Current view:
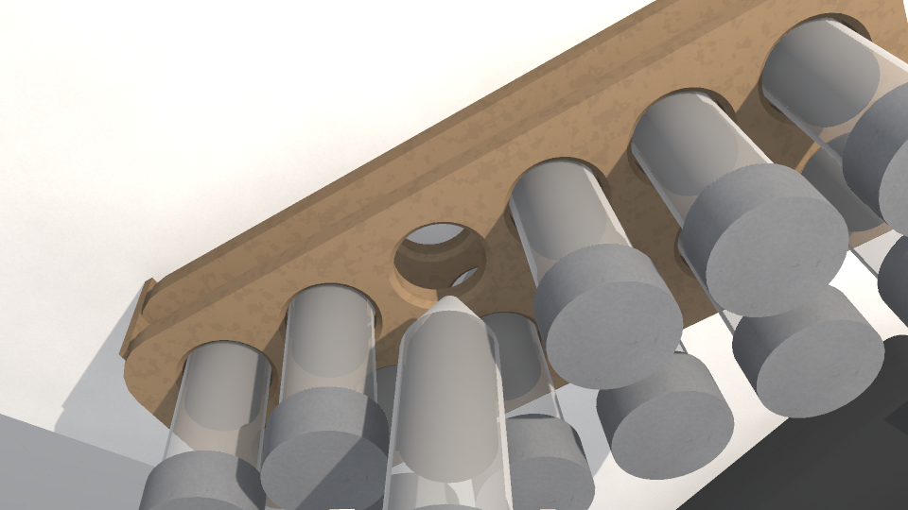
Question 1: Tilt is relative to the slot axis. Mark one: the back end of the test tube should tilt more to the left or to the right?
right

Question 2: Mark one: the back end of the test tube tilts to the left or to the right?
left

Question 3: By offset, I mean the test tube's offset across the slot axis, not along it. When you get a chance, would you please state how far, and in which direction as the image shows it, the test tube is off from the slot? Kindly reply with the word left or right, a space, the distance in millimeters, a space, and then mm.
right 0.7 mm

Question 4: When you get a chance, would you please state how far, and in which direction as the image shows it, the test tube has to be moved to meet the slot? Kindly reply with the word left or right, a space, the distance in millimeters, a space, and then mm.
left 0.7 mm

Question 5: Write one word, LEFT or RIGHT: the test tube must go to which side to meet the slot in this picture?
LEFT

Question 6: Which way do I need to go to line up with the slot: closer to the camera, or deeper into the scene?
Closer to the camera.

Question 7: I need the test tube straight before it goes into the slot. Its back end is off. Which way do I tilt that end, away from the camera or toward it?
Away from the camera.

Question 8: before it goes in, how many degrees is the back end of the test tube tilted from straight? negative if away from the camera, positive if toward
+6°
